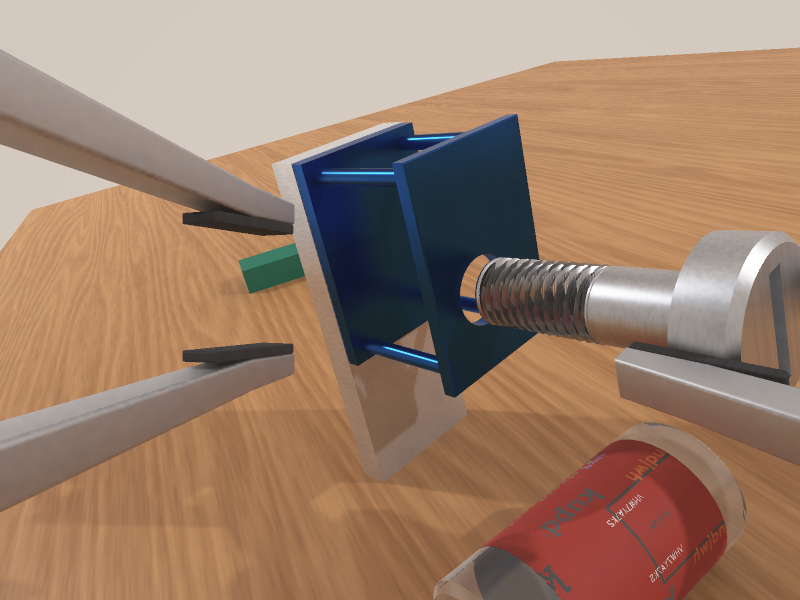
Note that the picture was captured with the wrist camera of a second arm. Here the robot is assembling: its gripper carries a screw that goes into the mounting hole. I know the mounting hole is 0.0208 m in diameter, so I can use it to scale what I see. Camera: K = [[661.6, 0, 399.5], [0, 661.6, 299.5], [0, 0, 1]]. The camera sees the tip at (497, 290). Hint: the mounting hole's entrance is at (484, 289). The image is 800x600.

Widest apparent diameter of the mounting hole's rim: 72 px
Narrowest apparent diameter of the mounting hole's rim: 45 px
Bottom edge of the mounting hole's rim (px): (478, 325)
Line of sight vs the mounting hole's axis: 51°
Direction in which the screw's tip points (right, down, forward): [-0.63, -0.11, 0.77]
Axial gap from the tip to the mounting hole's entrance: 3.0 mm
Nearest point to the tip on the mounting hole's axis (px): (492, 291)
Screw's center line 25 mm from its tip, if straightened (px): (573, 303)
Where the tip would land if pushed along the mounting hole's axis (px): (489, 289)
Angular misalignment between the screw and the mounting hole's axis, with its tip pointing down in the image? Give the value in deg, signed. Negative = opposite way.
+1
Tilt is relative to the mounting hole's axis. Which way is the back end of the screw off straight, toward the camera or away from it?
Toward the camera, by 4°.
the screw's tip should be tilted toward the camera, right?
yes
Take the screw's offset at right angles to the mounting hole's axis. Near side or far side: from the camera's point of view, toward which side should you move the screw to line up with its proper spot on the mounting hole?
Near side
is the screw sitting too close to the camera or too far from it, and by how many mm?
too far from the camera, 2.2 mm
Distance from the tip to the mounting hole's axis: 2.3 mm
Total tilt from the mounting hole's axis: 5°
